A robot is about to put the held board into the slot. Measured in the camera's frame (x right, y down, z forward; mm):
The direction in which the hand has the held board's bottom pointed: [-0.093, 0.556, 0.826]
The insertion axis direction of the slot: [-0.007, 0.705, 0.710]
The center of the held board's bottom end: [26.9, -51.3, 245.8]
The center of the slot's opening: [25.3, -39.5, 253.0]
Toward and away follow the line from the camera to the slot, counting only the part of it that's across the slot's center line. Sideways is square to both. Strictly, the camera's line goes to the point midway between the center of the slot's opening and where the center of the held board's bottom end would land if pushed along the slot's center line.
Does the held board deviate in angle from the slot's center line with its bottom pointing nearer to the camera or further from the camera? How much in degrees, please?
10° further
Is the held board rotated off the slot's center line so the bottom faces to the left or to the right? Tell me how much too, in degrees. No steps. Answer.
6° left
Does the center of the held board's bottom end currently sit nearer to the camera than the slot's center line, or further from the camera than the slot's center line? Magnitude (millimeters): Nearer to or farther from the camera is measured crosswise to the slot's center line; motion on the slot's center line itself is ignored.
3 mm further
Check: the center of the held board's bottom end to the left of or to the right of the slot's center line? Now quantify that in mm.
1 mm right
